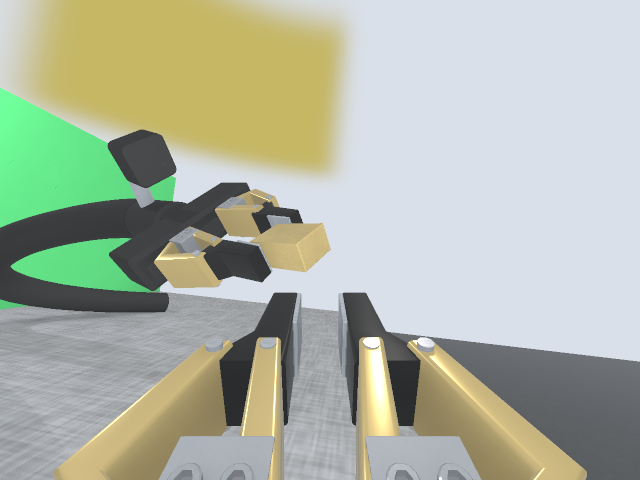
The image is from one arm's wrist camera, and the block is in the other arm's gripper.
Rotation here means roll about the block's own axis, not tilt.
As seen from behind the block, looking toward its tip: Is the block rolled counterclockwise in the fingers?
yes

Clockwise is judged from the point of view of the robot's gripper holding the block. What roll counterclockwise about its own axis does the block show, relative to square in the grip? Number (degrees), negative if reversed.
8.4

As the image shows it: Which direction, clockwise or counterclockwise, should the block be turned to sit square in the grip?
counterclockwise
